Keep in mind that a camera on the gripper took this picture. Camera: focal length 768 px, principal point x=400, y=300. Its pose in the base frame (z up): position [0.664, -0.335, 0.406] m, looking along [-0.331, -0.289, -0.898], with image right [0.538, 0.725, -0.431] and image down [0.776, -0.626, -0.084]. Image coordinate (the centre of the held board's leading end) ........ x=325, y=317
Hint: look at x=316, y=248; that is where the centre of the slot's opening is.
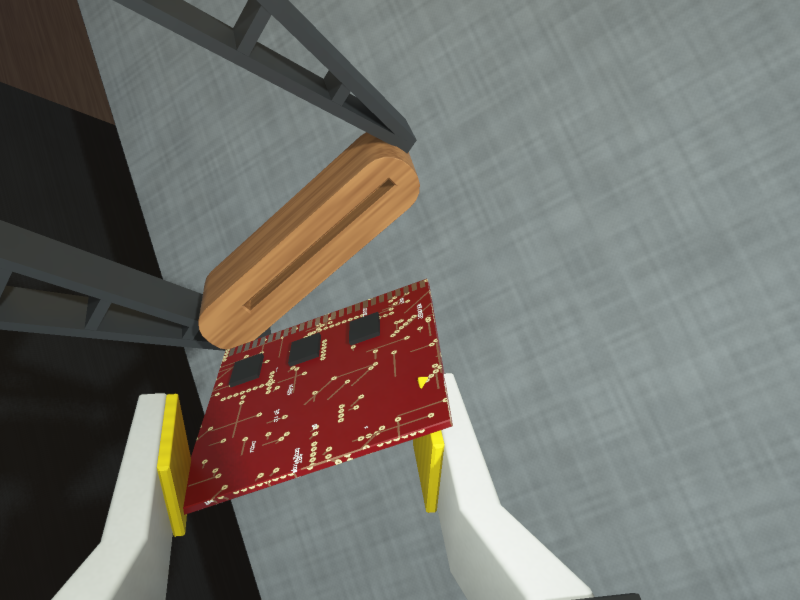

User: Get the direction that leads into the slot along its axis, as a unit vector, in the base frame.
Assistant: [-0.76, 0.00, -0.65]

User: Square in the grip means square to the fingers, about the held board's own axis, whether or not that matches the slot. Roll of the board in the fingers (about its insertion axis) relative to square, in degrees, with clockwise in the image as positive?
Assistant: -21.3°

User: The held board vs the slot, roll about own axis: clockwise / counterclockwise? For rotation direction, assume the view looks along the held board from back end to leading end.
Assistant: clockwise

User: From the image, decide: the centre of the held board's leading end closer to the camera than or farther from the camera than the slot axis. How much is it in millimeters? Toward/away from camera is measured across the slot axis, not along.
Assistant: farther, 5.6 mm

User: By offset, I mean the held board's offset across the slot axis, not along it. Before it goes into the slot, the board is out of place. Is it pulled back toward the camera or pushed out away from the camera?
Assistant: Pushed out

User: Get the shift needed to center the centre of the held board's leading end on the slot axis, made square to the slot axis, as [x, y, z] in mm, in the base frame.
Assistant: [-3.0, 3.1, 3.5]

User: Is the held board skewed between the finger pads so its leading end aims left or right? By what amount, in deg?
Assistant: right, 6.0°

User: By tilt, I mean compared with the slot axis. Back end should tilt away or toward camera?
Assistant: away

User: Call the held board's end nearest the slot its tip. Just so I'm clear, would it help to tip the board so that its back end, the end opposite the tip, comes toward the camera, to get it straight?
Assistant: No

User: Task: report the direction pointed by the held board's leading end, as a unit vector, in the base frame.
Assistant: [-0.66, 0.00, -0.75]

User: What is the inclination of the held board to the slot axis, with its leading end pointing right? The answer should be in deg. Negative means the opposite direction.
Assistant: 5.1

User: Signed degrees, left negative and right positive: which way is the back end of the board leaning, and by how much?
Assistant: -5.1°

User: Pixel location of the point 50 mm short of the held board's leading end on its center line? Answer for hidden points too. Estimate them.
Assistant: x=312, y=449

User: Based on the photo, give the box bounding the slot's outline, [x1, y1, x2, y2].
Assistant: [243, 179, 395, 311]

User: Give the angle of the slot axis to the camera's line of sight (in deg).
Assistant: 28.6°

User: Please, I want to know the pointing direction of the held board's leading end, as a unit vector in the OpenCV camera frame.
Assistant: [-0.04, -0.45, 0.89]

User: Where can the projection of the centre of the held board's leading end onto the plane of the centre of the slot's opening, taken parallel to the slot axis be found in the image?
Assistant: x=321, y=266
